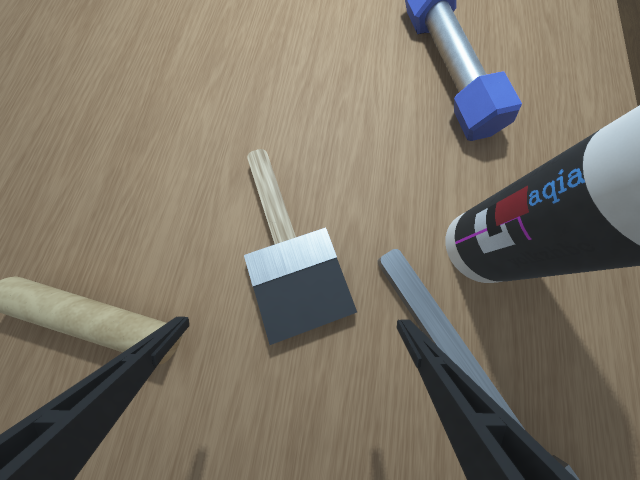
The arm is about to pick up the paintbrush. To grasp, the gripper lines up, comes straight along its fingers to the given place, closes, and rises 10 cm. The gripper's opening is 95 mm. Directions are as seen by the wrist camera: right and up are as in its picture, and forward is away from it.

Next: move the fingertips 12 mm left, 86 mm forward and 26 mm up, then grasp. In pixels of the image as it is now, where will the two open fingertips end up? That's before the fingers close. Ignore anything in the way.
(230, 253) and (348, 255)

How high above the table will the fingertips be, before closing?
10 mm

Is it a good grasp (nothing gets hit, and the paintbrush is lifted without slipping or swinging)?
Yes
